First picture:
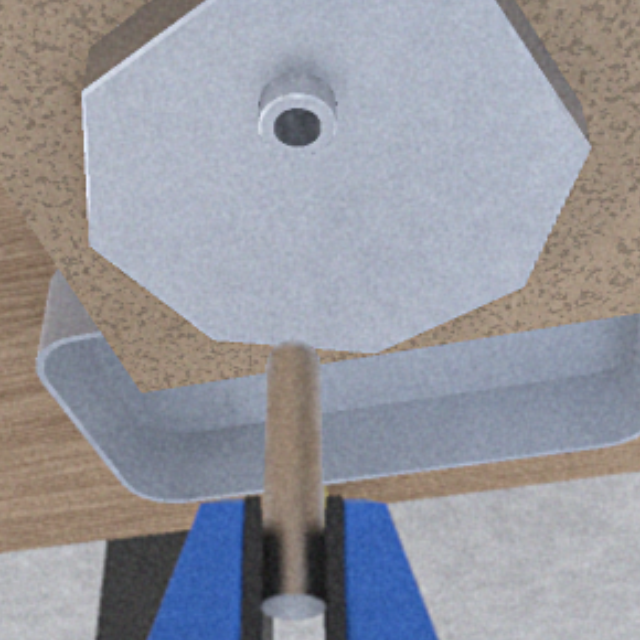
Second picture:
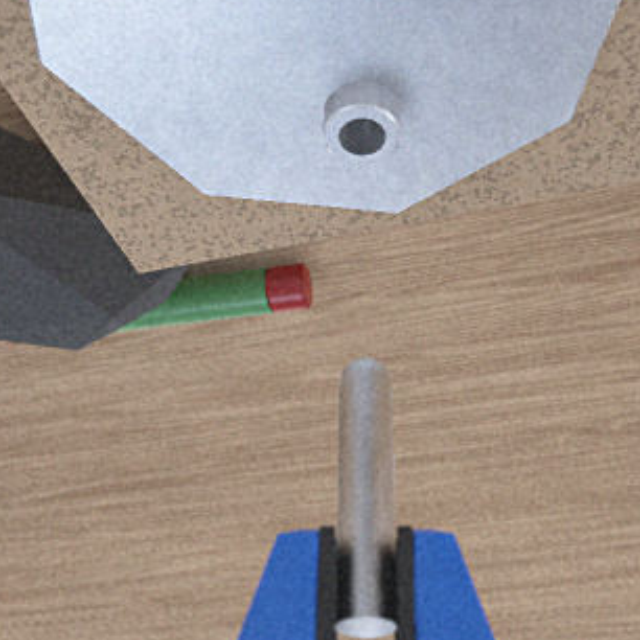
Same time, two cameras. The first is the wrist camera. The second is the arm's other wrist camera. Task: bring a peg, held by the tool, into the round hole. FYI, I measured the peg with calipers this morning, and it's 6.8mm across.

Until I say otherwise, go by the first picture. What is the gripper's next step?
Move the peg 1 mm right. Then push it straight in.
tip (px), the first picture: (293, 345)
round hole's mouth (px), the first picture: (297, 127)
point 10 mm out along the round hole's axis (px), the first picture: (297, 174)
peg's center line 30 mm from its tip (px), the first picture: (293, 561)
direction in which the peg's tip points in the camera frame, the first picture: [0.00, -0.84, 0.55]
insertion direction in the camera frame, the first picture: [0.00, -0.84, 0.55]
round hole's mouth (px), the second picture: (362, 137)
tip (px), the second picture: (365, 363)
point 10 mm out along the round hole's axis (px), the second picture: (362, 186)
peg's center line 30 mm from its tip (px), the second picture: (366, 581)
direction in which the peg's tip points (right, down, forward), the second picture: [0.00, -0.88, 0.48]
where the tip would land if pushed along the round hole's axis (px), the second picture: (365, 136)
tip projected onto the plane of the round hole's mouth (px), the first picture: (293, 128)
